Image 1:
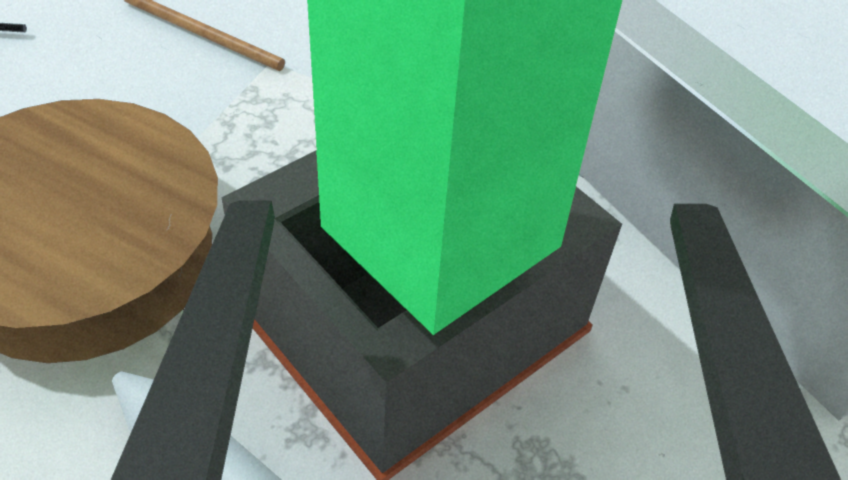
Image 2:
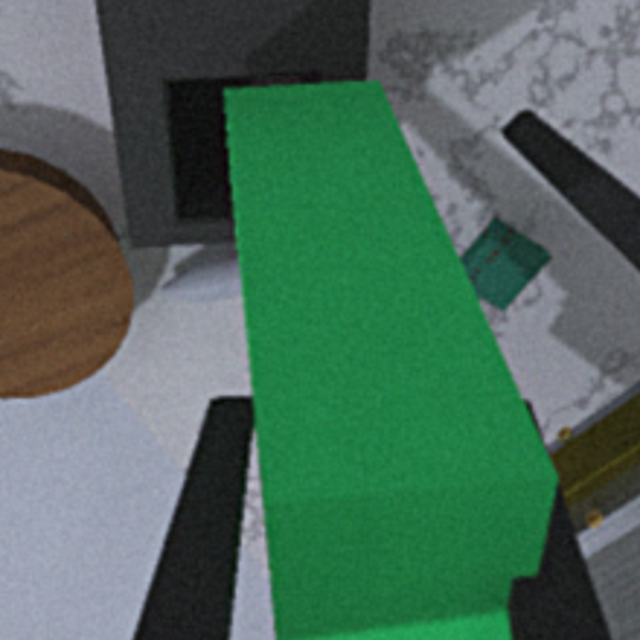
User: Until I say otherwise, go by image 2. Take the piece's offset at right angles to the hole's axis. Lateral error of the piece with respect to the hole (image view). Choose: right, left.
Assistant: Right
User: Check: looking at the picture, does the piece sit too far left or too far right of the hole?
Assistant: Too far right
